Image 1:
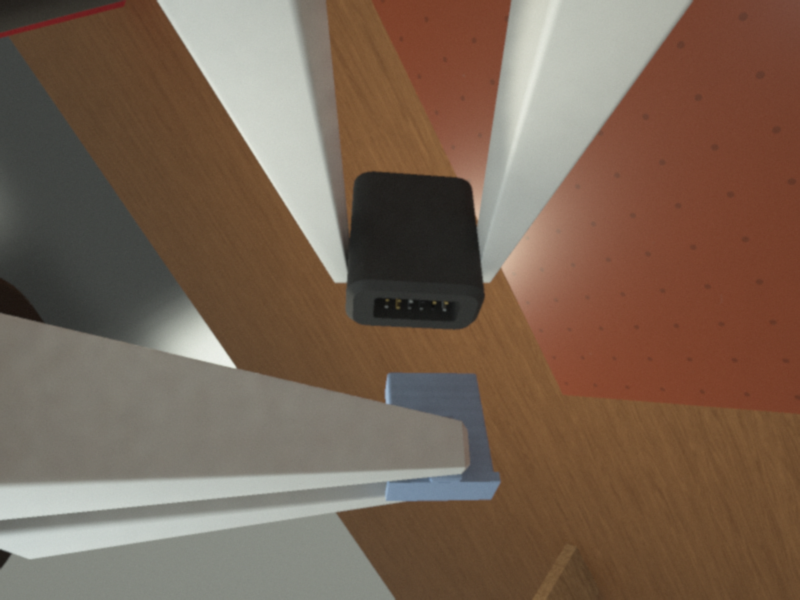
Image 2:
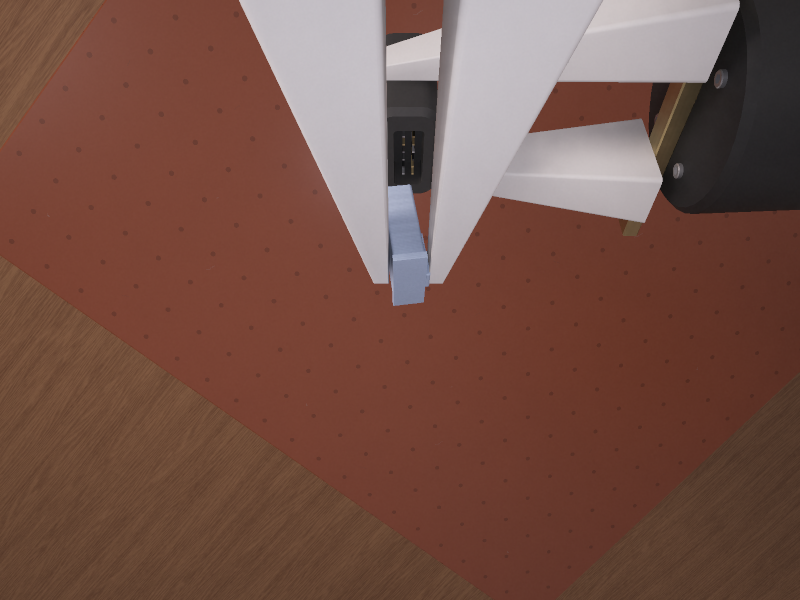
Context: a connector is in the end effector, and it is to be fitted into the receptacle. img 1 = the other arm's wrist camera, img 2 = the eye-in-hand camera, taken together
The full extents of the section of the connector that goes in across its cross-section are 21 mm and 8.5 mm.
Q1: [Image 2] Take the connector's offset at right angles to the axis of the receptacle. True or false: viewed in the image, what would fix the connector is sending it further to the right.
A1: True

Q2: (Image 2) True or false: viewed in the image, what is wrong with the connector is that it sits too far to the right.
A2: False

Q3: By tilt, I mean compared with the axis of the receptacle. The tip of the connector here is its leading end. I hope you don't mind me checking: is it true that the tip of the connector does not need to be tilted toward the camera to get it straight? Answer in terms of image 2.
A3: Yes

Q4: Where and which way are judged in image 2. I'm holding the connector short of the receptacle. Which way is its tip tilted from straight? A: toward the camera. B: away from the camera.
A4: A

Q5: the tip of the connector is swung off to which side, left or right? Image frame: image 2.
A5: left

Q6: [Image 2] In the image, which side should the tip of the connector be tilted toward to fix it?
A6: Right

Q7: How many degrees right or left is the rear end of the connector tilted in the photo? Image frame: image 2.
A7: 7.7° right.

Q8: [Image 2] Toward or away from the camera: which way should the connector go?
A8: Toward the camera

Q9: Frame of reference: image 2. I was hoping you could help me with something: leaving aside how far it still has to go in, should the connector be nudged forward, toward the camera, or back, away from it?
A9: forward
